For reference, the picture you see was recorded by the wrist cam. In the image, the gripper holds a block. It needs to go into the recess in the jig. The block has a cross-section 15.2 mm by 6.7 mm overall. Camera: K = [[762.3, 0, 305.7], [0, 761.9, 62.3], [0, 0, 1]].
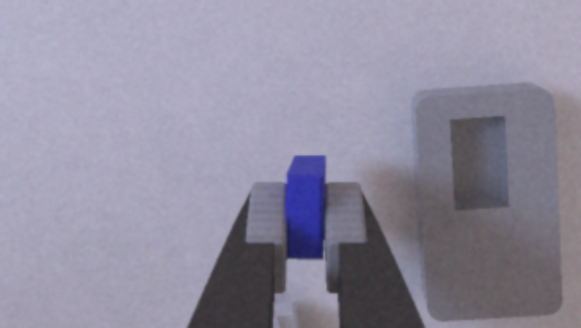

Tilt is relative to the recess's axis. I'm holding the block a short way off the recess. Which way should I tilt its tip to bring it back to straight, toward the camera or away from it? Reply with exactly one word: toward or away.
toward
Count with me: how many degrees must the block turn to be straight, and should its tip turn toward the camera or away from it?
6 degrees, toward the camera.
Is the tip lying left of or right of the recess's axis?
Left
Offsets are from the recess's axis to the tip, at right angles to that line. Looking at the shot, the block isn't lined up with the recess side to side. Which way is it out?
Left
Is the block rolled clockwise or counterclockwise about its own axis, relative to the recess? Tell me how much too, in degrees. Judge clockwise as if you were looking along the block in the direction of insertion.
Clockwise, 4 deg
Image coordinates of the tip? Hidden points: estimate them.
[310, 190]
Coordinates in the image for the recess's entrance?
[479, 163]
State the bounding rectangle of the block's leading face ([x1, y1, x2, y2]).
[297, 157, 323, 222]
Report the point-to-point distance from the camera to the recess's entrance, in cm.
17.2 cm
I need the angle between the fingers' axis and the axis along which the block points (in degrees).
24 deg
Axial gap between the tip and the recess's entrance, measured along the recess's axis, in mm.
4.5 mm
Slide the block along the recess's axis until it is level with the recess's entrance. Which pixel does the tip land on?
[310, 184]
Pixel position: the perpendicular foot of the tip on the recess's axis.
[483, 168]
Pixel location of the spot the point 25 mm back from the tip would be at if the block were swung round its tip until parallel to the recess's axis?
[307, 229]
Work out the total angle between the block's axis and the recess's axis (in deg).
6 deg
